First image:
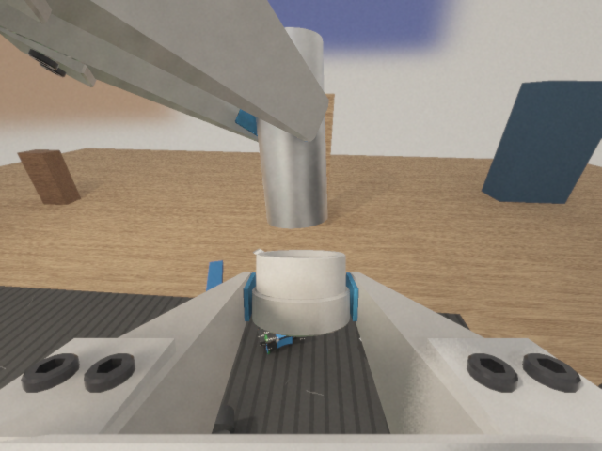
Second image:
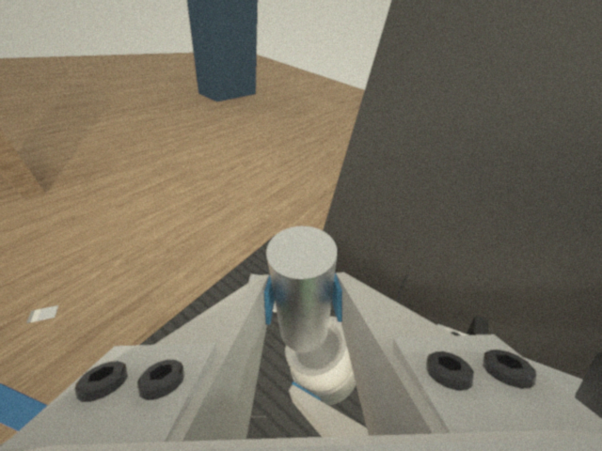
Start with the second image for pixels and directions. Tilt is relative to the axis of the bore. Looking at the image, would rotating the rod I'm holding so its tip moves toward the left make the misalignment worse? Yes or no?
Yes
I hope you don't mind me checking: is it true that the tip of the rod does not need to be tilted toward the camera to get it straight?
No
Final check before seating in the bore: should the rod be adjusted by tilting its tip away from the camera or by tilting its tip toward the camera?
It should be adjusted by tilting its tip 18° toward the camera.
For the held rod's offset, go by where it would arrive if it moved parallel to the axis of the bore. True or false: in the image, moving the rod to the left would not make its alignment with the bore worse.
False
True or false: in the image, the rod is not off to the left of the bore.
False
